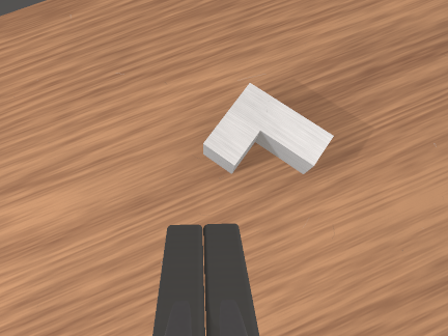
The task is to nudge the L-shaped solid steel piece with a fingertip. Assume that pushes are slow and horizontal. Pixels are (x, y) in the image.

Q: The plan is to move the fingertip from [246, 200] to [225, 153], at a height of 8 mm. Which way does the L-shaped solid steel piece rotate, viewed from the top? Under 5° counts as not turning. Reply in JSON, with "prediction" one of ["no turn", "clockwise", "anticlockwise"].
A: {"prediction": "clockwise"}
